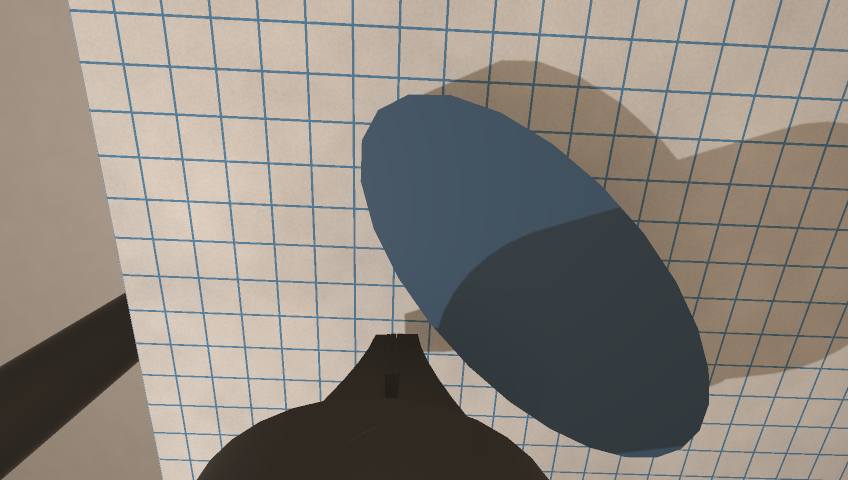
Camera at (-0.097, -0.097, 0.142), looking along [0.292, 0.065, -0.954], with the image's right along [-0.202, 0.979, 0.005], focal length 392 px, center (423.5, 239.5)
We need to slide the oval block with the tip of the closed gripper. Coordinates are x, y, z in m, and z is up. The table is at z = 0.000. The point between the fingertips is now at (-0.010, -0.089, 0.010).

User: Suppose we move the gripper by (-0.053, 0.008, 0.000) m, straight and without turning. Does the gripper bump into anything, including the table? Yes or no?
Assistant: Yes

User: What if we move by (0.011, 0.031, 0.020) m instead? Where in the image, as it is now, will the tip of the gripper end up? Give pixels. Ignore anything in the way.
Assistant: (475, 426)
